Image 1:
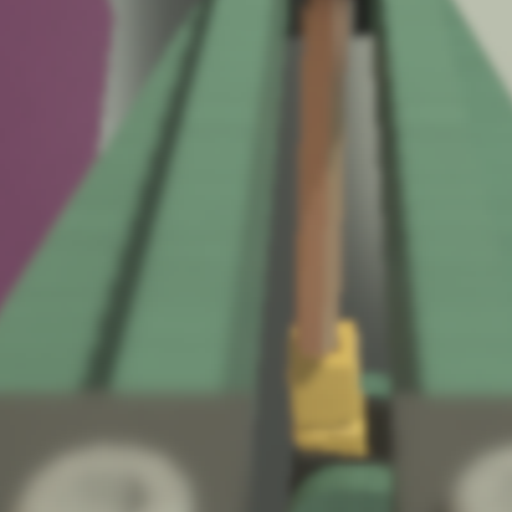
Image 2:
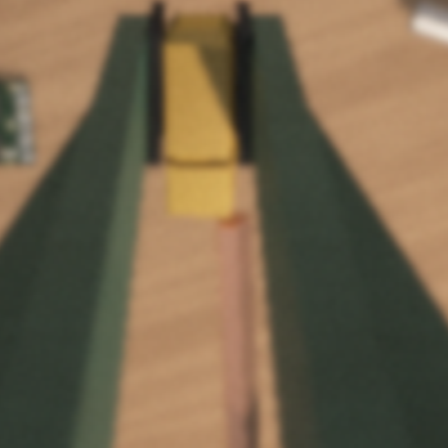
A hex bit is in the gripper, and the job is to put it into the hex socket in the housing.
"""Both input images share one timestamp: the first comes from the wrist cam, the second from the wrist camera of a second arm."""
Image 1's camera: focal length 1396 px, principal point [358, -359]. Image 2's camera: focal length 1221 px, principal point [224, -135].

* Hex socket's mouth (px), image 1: [321, 345]
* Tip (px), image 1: [316, 346]
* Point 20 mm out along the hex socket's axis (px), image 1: [306, 175]
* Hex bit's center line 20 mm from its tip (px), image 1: [321, 174]
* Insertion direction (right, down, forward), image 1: [0.08, 0.99, 0.12]
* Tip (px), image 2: [234, 218]
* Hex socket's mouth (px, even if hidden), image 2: [200, 199]
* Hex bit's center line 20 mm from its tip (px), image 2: [240, 365]
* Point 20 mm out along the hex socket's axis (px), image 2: [202, 335]
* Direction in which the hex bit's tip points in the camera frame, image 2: [-0.04, -0.98, -0.19]
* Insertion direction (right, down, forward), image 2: [0.00, -0.95, -0.30]
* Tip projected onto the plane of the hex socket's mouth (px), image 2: [234, 199]
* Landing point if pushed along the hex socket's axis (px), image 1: [318, 369]
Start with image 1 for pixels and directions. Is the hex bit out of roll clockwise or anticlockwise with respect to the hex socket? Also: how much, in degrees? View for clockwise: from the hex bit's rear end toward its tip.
Hard to tell from this view: probably between 12° anticlockwise and 40° anticlockwise. I'd look again from closer, or from another side.
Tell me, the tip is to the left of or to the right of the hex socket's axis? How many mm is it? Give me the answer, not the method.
0.6 mm left
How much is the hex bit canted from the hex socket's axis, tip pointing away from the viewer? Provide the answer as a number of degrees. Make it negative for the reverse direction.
3
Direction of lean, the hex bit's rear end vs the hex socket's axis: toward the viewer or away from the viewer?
Toward
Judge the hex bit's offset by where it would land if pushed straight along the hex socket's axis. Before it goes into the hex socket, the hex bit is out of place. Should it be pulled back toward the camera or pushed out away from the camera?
Pushed out
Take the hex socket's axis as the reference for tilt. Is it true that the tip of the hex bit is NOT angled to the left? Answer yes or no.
no
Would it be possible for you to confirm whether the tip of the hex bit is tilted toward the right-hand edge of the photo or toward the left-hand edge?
It is tilted toward the left-hand edge.
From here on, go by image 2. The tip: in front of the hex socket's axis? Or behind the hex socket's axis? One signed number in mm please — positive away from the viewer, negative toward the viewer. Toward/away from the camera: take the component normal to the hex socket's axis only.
0.0
